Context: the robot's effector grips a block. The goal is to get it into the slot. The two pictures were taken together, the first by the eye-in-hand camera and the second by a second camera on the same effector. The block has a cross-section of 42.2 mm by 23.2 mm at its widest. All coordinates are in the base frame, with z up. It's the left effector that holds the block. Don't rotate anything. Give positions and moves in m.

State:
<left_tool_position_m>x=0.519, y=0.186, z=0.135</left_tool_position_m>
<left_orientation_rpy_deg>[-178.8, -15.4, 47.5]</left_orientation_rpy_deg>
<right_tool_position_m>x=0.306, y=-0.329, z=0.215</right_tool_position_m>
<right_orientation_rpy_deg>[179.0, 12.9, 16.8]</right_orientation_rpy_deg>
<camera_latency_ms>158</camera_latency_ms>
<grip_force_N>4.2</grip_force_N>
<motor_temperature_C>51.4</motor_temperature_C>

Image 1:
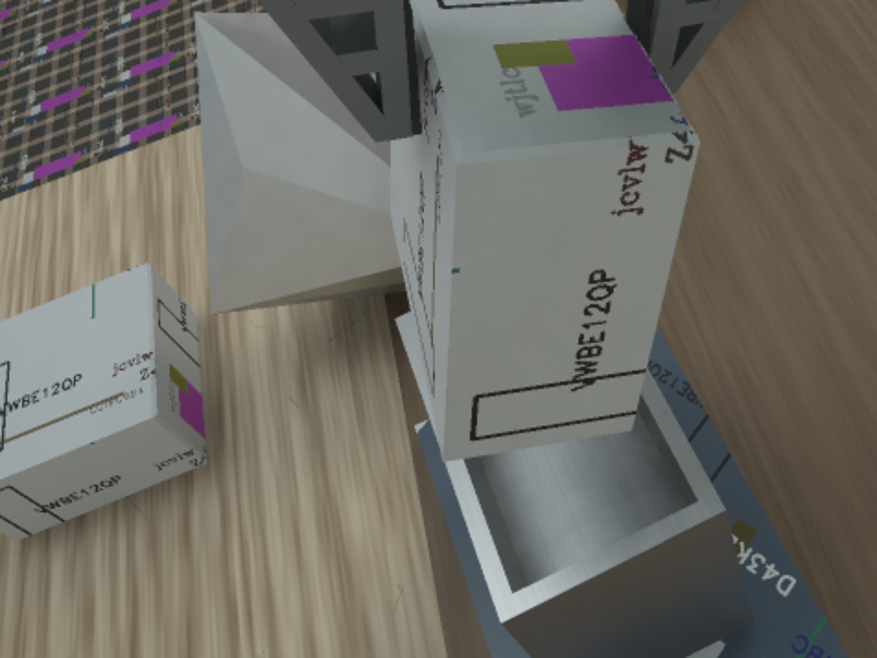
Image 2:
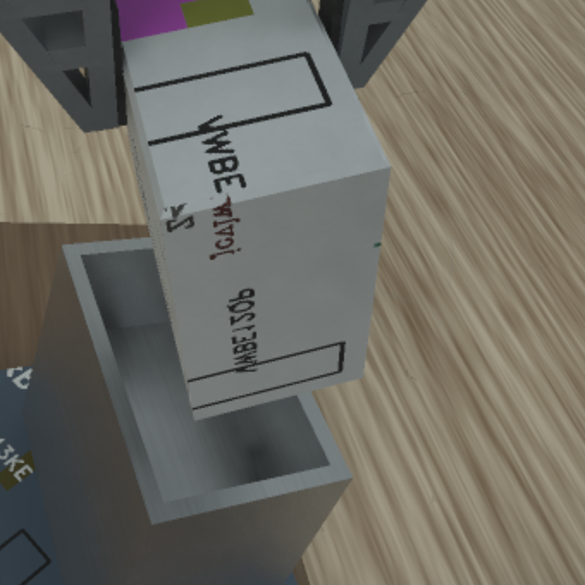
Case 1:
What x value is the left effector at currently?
0.519 m
